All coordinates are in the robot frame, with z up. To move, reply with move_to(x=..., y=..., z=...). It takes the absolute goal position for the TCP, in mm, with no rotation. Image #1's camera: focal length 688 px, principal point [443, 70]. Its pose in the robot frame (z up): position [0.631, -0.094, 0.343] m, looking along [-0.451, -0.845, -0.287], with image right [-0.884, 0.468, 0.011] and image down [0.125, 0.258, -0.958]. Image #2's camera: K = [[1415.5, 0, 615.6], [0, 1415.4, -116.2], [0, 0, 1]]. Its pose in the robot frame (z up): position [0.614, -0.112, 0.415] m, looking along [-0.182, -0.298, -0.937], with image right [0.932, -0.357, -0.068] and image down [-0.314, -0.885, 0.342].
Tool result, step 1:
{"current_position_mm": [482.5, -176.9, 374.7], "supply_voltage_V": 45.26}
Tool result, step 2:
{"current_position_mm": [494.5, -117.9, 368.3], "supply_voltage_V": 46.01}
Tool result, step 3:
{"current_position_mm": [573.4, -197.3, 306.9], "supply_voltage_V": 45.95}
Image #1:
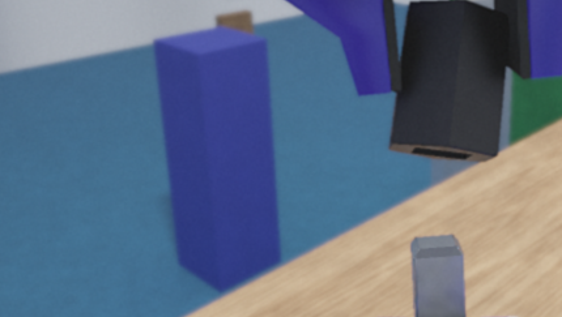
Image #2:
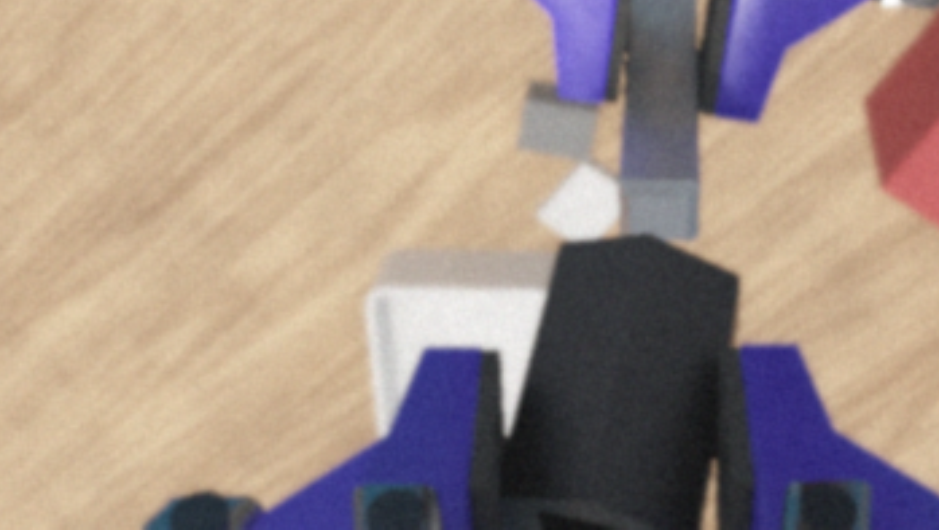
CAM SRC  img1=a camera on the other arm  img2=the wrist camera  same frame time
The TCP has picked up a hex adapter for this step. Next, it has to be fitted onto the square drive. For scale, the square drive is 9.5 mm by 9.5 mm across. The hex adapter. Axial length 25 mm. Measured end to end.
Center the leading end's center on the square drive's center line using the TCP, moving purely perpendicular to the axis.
move_to(x=570.0, y=-207.4, z=304.7)

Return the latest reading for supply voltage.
45.95 V
